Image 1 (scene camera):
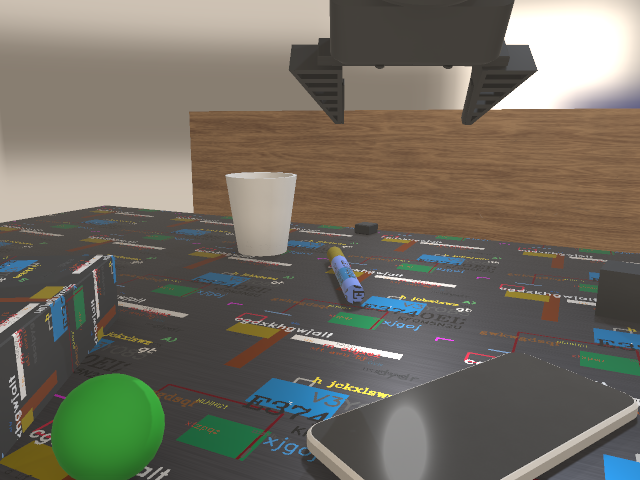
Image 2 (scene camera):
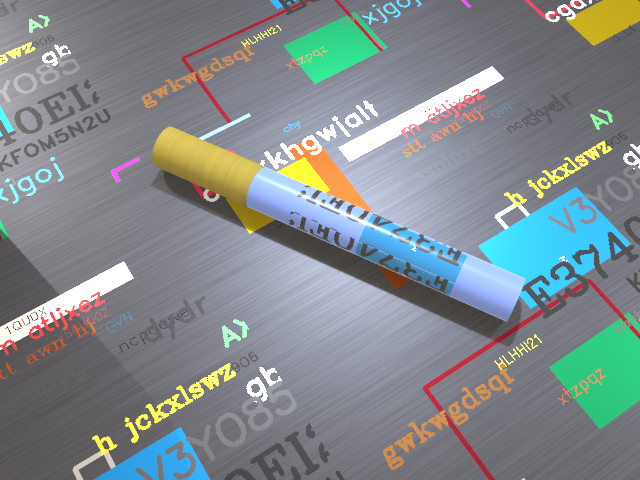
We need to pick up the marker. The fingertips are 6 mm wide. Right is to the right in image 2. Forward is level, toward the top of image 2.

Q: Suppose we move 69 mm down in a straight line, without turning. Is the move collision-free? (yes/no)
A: yes
